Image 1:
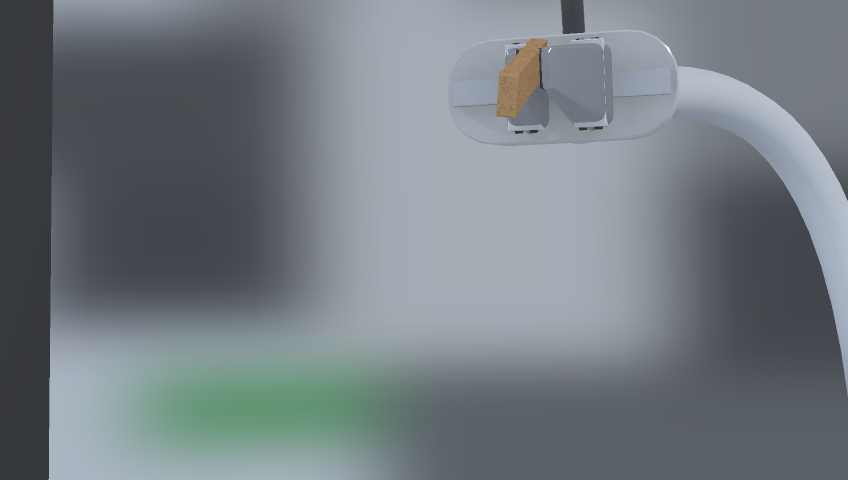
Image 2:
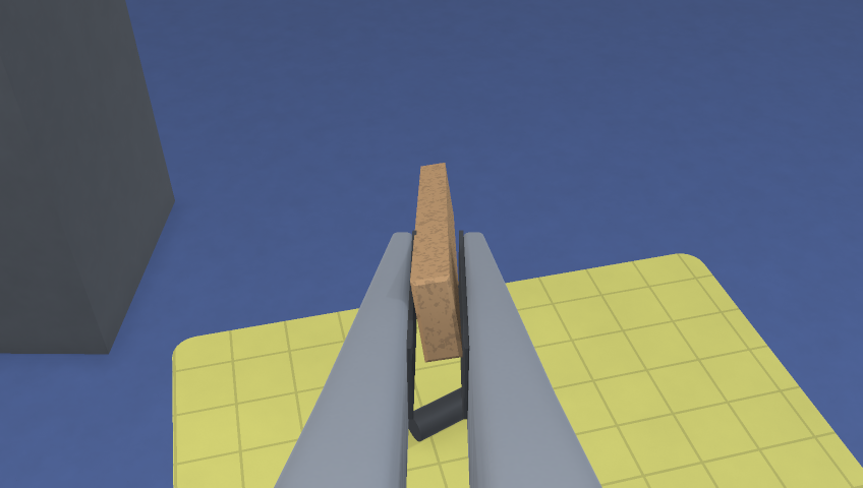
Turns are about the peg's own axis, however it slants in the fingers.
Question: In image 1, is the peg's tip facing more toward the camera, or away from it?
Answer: Toward
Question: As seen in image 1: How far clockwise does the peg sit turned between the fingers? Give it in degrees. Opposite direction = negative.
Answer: 9
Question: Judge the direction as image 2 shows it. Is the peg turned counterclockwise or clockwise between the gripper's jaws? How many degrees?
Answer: Counterclockwise, 9°
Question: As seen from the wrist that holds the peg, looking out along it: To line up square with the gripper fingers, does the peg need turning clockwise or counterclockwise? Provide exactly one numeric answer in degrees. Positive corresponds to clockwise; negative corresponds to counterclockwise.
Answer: 9
